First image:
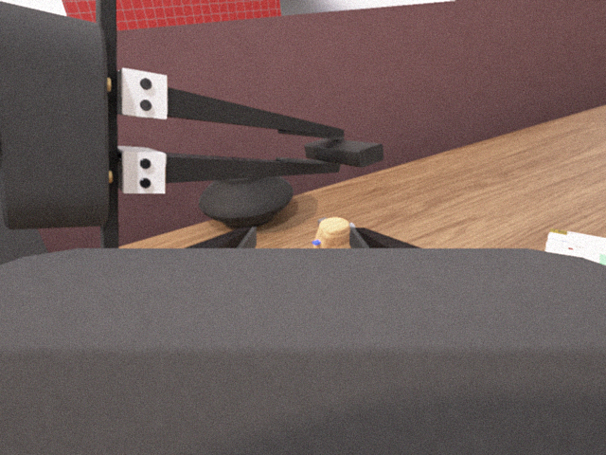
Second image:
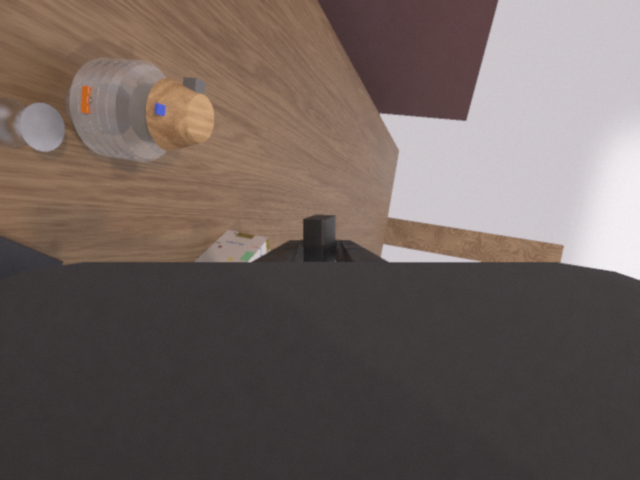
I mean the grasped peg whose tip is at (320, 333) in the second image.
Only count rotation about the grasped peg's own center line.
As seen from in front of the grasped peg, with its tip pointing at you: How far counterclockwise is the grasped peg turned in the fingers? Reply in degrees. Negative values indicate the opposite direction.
+17.7
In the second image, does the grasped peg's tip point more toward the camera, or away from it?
Away
